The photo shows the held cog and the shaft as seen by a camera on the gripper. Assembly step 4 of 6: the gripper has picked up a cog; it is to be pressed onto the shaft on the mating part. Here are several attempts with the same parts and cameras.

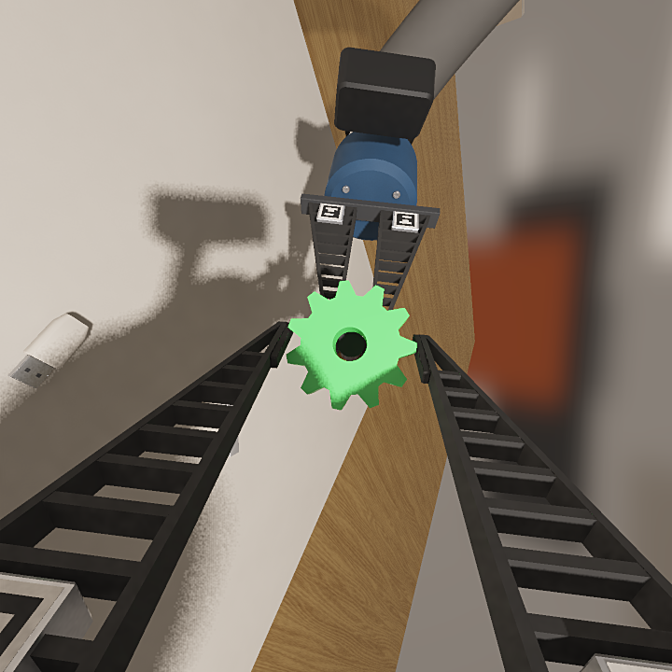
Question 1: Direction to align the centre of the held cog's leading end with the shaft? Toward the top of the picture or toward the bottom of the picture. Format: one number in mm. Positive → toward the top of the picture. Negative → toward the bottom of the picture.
+2.4
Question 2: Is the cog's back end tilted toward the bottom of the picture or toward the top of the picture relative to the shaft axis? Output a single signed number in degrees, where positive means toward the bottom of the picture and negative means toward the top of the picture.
-1.2
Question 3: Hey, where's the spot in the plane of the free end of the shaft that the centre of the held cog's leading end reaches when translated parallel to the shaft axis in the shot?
(350, 349)
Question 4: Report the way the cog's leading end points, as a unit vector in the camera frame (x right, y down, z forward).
[0.09, 0.13, 0.99]

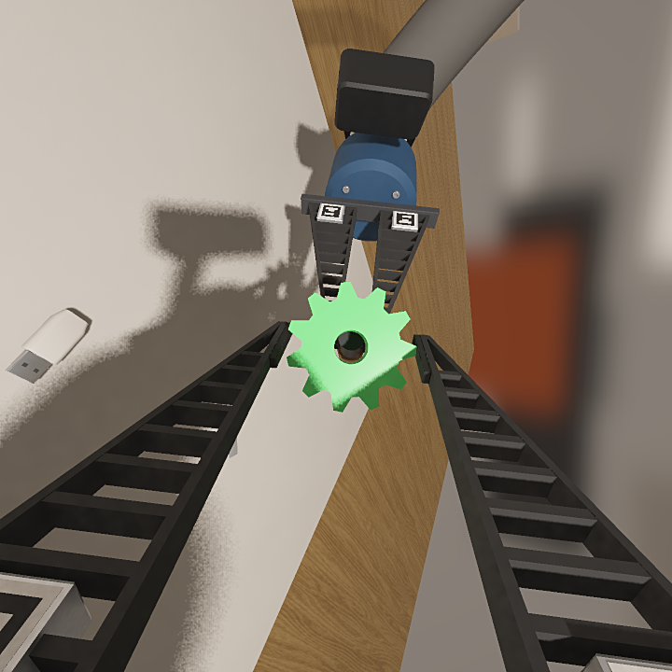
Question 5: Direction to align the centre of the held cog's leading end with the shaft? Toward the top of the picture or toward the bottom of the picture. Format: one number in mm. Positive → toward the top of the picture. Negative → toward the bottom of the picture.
+5.3
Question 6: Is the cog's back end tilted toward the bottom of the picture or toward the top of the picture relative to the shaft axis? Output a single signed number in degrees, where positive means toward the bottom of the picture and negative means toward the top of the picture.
+6.4
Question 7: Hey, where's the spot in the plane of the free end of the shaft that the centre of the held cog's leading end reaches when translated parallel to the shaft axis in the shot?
(349, 349)
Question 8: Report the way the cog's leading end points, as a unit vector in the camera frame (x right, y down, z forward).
[0.00, 0.03, 1.00]

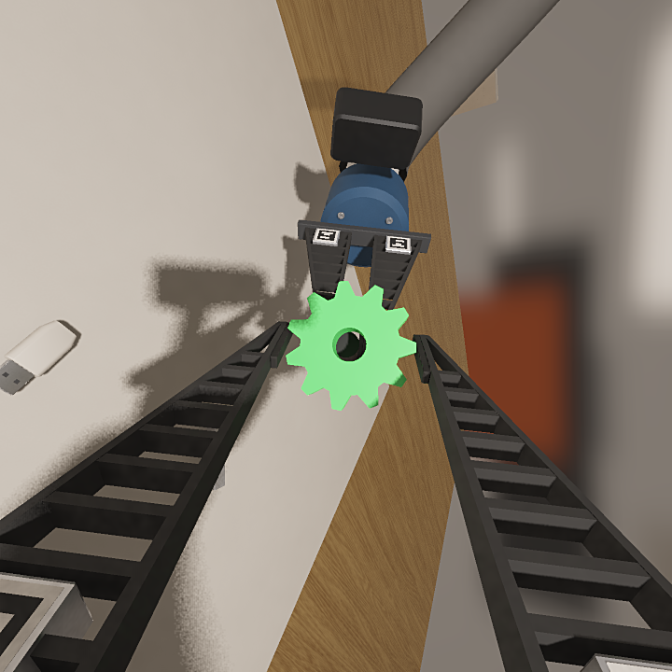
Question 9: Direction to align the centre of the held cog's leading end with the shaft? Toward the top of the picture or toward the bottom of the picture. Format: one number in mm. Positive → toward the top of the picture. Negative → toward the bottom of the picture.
+3.2
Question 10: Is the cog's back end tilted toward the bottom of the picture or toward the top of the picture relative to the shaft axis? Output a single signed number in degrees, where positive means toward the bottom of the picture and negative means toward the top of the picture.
+8.4
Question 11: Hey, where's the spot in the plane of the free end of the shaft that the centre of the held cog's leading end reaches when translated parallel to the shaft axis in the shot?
(351, 351)
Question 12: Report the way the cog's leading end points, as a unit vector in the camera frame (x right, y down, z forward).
[0.12, 0.12, 0.99]

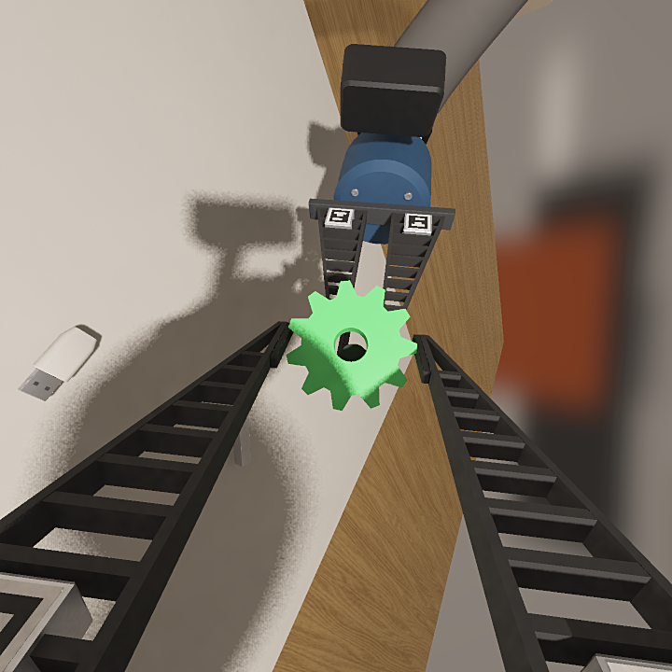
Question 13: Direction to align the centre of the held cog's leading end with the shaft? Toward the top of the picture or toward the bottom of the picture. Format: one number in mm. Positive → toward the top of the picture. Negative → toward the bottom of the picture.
-4.1
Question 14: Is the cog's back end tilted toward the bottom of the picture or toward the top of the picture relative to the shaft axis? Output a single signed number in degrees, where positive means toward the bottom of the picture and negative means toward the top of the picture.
+0.2
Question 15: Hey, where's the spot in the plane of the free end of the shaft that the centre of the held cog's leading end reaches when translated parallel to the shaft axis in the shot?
(351, 347)
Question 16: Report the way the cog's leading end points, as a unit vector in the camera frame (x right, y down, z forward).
[0.04, 0.11, 0.99]

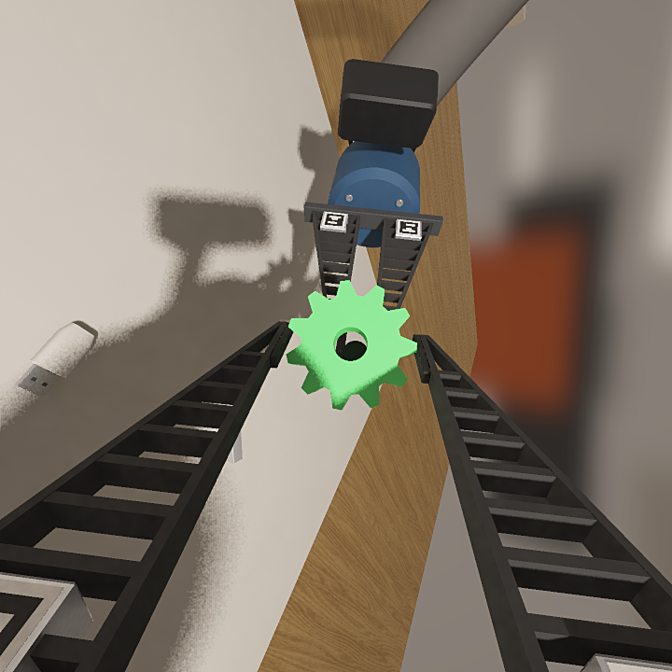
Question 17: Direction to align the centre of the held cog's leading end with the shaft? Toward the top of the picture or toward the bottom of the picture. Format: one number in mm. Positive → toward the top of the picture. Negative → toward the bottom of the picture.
-1.8
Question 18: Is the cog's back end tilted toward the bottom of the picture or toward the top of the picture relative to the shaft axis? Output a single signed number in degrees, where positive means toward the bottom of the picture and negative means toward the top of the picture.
-0.8
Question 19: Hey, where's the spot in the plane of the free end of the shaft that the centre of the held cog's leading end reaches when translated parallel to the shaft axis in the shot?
(350, 349)
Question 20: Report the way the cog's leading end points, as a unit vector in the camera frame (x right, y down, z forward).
[0.05, 0.14, 0.99]

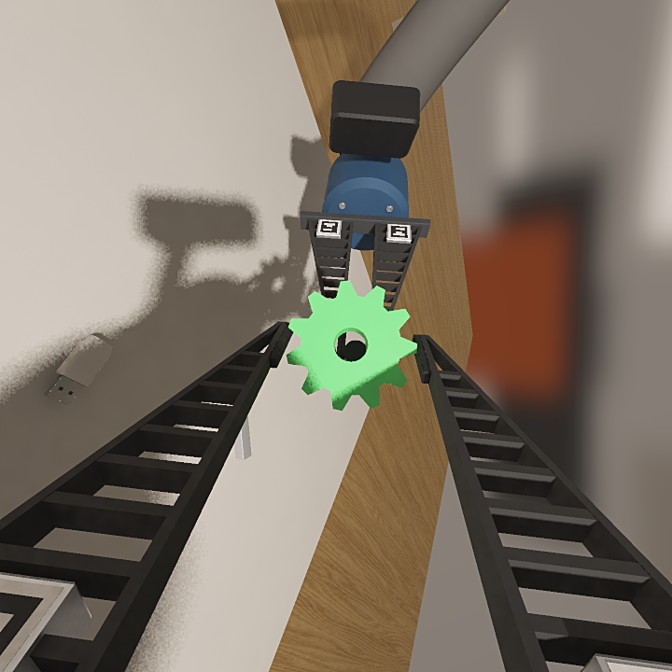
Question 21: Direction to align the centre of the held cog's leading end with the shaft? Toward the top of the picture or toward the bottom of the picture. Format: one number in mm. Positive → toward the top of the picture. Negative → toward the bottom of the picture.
-0.1
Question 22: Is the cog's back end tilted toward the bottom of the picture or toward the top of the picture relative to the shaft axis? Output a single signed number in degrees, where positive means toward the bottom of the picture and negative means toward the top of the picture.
0.0
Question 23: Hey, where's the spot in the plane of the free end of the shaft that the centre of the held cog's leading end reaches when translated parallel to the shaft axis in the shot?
(350, 351)
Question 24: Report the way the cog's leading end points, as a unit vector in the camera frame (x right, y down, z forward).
[0.04, 0.11, 0.99]
